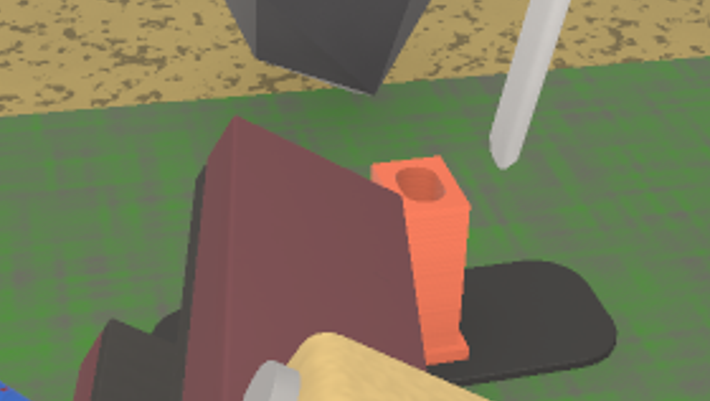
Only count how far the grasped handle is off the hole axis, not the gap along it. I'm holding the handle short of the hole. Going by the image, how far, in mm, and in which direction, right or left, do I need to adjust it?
16 mm, left
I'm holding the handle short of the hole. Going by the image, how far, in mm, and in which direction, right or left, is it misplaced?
16 mm, right
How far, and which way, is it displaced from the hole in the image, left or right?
16 mm right
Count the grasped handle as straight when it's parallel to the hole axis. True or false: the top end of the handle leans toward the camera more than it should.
True
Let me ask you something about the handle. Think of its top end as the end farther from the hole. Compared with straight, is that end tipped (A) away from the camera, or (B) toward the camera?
B
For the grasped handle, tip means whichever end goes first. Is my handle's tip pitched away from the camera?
Yes.
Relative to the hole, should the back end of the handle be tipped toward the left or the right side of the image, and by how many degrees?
Toward the left side, 7 degrees
